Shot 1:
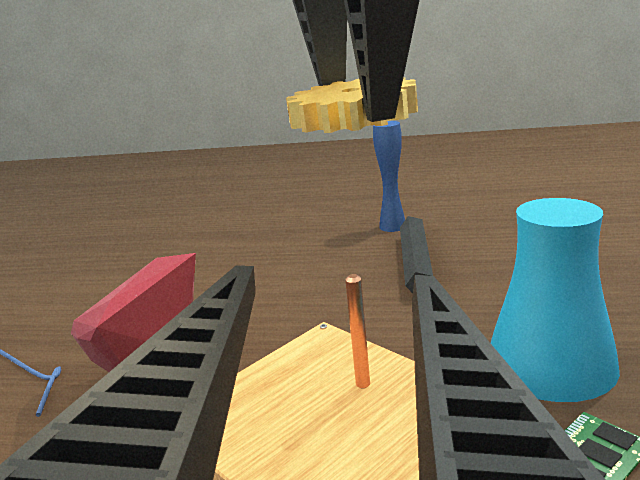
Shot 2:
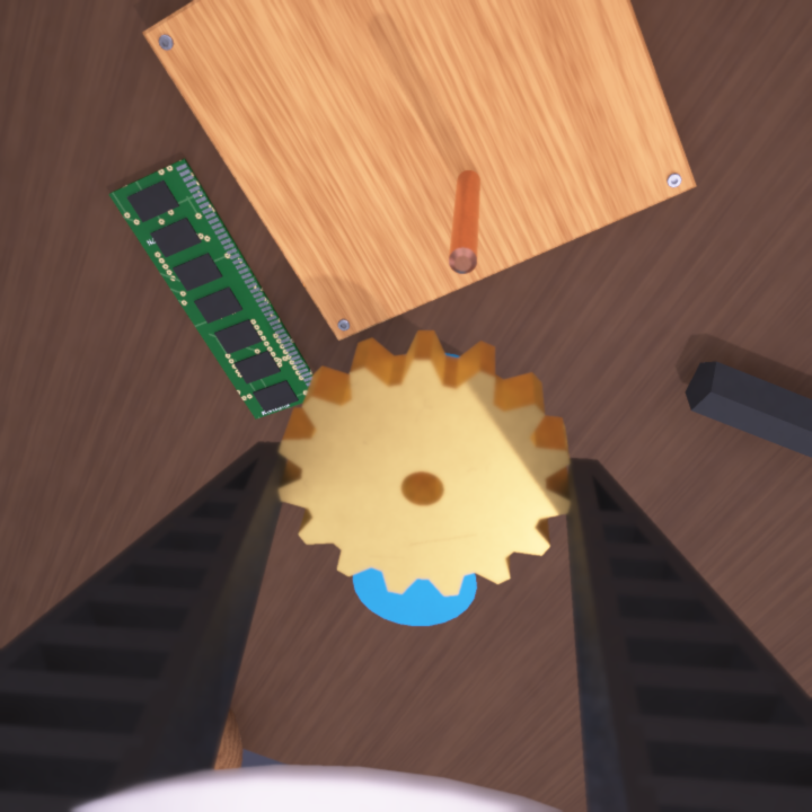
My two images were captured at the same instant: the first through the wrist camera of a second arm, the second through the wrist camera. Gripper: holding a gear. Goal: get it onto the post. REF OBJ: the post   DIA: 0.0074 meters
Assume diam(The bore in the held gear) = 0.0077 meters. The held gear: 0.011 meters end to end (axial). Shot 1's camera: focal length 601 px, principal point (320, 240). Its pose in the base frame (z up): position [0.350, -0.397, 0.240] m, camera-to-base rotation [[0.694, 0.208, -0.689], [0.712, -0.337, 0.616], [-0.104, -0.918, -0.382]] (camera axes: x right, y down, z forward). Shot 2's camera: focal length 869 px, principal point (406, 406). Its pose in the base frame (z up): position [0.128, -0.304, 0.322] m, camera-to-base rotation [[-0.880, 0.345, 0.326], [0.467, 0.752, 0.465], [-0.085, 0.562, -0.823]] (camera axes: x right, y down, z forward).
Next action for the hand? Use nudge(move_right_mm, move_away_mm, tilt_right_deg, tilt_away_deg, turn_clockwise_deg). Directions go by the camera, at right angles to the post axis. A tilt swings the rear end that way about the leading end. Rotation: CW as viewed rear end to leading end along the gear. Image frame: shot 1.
nudge(-6.2, 2.6, 2, 1, 0)
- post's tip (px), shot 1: (353, 276)
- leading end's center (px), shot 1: (353, 115)
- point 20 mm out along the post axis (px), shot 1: (349, 235)
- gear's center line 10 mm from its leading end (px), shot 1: (350, 91)
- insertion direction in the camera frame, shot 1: [0.10, 0.92, 0.38]
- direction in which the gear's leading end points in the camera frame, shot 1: [0.14, 0.91, 0.39]
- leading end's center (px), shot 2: (426, 454)
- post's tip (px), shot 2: (462, 263)
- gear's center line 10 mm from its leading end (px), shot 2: (422, 487)
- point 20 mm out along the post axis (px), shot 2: (460, 299)
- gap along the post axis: 73.6 mm
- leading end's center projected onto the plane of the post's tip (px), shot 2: (444, 281)
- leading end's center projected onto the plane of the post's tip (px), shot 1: (366, 277)
